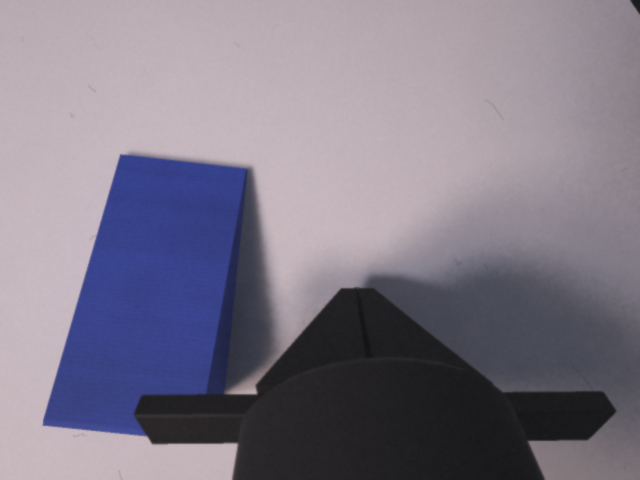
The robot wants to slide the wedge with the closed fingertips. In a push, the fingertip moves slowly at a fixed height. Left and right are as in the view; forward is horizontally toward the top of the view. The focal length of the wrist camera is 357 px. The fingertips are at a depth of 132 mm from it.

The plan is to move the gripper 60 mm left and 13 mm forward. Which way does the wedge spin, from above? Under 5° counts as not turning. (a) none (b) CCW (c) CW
b

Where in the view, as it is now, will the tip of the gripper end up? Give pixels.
[194, 258]

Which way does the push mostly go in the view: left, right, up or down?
left

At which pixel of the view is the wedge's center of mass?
[159, 314]
